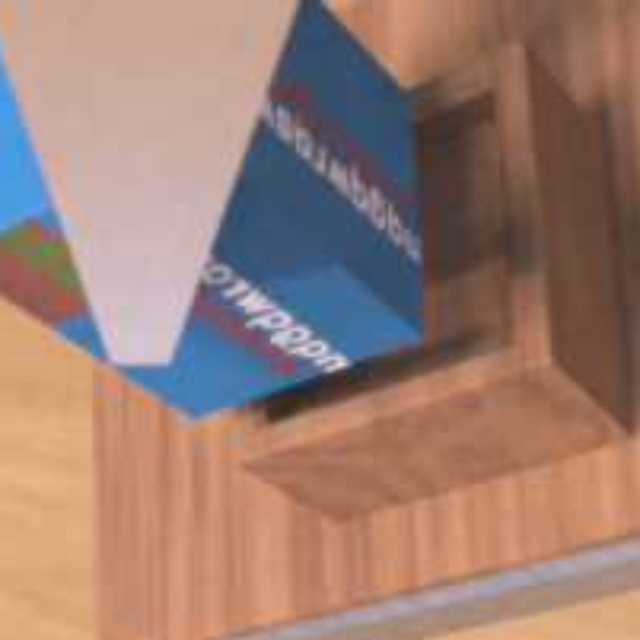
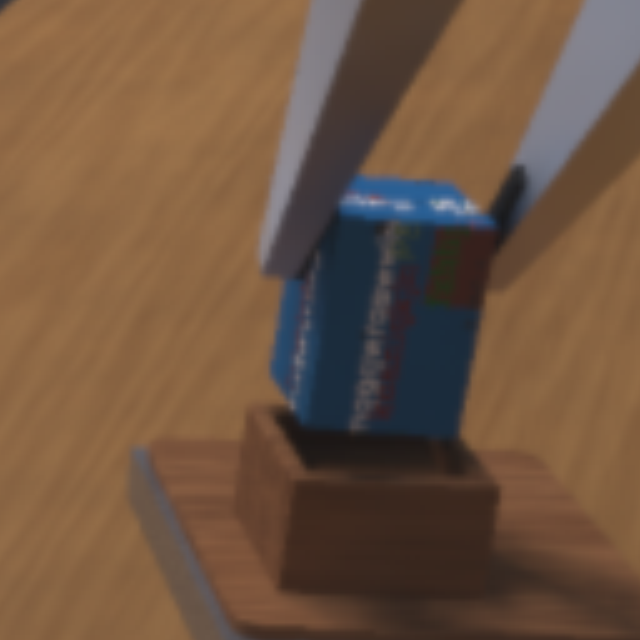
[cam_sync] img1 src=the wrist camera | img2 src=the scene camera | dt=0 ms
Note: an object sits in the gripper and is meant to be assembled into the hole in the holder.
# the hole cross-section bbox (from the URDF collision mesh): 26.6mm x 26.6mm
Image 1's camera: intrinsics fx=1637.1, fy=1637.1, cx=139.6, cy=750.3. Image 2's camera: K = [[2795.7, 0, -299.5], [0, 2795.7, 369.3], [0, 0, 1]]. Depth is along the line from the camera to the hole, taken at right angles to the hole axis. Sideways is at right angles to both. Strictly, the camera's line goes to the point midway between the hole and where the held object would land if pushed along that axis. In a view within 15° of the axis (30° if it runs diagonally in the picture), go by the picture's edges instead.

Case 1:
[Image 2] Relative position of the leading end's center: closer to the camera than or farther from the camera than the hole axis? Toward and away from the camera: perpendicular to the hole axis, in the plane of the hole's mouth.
Farther
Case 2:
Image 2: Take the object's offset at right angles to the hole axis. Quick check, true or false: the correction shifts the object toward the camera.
True
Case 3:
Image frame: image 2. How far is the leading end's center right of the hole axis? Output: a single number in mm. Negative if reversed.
-2.3
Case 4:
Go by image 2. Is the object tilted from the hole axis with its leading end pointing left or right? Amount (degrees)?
1° left
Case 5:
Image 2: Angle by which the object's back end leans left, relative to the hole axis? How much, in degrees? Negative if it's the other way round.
-1
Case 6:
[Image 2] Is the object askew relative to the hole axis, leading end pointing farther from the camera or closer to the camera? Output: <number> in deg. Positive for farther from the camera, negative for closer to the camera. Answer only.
-1
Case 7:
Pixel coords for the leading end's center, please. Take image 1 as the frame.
[301, 263]
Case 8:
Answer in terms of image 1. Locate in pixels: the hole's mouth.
[372, 256]
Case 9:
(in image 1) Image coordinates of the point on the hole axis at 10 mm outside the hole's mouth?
[319, 209]
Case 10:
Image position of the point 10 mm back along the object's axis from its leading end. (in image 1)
[243, 215]
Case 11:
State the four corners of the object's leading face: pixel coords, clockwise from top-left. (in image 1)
[193, 197], [412, 98], [425, 339], [195, 420]
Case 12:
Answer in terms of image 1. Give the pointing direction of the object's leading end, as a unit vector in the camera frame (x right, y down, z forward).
[0.61, 0.22, 0.76]
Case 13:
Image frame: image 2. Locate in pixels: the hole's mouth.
[370, 442]
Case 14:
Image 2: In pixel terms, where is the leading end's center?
[361, 406]
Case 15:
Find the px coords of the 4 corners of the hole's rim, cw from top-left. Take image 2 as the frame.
[272, 409], [427, 416], [473, 476], [310, 470]
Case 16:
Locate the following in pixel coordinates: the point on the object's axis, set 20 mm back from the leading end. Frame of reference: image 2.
[381, 292]
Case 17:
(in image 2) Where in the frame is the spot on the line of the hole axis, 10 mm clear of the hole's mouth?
[379, 385]
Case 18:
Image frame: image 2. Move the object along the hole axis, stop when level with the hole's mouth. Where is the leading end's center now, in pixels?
[358, 429]
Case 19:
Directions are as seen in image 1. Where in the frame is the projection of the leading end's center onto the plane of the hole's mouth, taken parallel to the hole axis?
[323, 281]
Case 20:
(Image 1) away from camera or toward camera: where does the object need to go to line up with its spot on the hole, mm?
toward camera, 2.9 mm
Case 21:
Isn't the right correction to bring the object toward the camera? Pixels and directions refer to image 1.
Yes
